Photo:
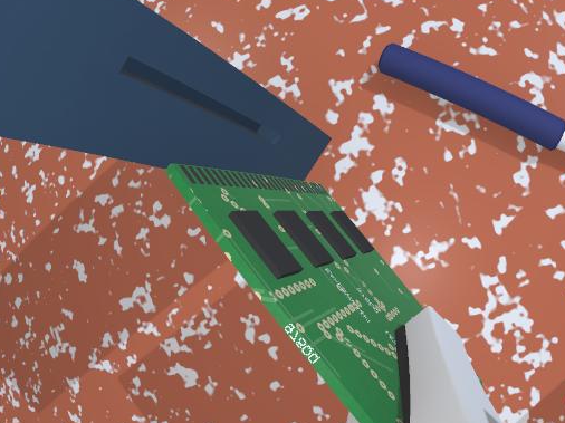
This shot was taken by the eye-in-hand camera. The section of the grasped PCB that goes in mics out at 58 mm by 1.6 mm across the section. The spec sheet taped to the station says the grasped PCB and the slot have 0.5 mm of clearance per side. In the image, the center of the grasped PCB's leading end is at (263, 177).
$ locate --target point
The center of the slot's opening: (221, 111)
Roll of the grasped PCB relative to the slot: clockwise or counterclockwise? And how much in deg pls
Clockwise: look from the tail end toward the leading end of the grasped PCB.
counterclockwise, 5°
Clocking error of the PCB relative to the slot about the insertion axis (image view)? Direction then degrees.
CCW 5 deg
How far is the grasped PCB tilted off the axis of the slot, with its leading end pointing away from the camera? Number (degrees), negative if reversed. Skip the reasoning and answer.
-1
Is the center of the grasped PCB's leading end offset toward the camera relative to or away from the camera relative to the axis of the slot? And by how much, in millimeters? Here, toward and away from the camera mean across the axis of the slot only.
away, 5 mm
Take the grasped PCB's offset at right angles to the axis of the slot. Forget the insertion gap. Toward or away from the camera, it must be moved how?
Toward the camera
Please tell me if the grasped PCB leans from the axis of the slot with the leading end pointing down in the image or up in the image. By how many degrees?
up, 15°
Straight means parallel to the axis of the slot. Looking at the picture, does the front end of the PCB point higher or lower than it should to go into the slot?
higher
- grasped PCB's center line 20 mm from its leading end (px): (328, 258)
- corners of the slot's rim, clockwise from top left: (128, 56), (280, 135), (274, 144), (119, 72)
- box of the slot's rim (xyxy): [119, 56, 280, 144]
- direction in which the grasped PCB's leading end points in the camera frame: [-0.63, -0.77, 0.06]
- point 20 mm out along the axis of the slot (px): (303, 164)
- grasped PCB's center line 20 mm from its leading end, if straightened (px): (348, 236)
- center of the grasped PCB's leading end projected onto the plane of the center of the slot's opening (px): (215, 145)
